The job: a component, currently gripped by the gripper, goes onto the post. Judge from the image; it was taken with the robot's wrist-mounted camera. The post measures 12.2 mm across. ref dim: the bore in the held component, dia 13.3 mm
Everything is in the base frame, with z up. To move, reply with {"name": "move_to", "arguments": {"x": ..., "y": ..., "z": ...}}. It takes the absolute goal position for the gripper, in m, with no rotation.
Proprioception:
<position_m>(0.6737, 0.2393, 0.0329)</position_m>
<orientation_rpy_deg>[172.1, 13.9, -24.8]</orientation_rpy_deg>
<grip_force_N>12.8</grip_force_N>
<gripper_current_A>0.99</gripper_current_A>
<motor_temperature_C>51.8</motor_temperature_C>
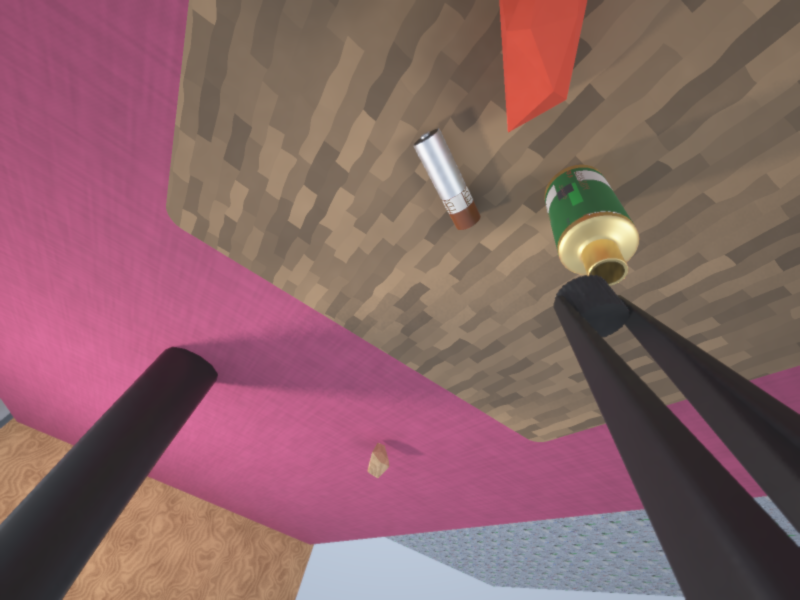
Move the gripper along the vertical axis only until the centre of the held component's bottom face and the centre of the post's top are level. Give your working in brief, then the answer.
Now at (0.6737, 0.2393, 0.0329)
Move by (0.0000, 0.0000, -0.0041)
x: 0.6737 + 0.0000 = 0.6737
y: 0.2393 + 0.0000 = 0.2393
z: 0.0329 - 0.0041 = 0.0288
So: {"name": "move_to", "arguments": {"x": 0.6737, "y": 0.2393, "z": 0.0288}}
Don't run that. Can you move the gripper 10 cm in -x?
{"name": "move_to", "arguments": {"x": 0.5737, "y": 0.2393, "z": 0.0329}}
